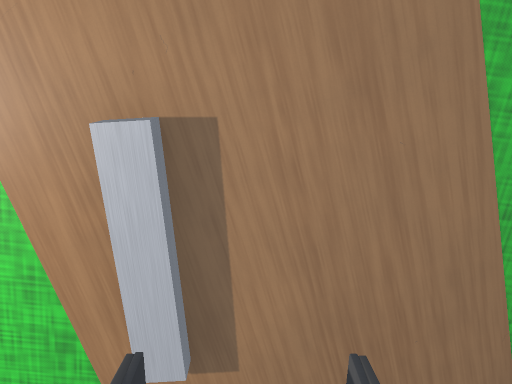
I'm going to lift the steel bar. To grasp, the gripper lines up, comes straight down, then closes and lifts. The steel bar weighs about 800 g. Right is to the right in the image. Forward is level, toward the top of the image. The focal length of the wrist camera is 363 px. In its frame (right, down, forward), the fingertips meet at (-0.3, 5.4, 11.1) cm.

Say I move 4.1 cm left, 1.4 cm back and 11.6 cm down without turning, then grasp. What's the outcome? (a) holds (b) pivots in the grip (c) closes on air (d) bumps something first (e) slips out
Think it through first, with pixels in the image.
Open fingertips: (133, 246) and (233, 248)
Their height above the table: 0.5 cm
Way in: a finger hits the steel bar at (123, 265).
Answer: d
